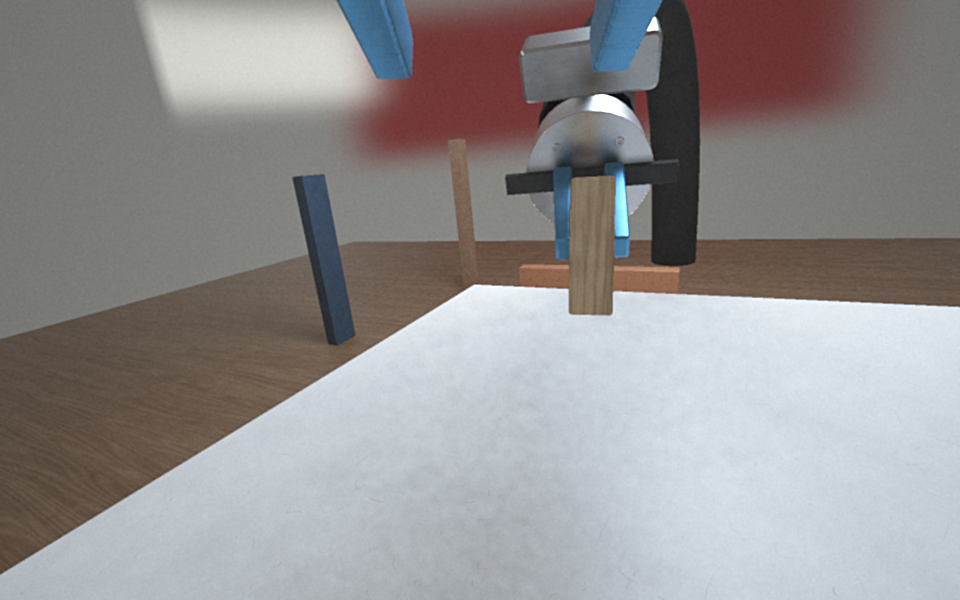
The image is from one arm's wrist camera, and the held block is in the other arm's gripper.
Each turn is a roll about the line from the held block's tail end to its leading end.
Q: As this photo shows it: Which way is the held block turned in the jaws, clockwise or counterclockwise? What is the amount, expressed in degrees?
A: 2 degrees clockwise
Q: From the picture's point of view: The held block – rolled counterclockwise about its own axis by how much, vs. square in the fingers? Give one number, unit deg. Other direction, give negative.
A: -2
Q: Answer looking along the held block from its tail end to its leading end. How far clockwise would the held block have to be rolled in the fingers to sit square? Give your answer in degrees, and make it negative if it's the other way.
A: 2
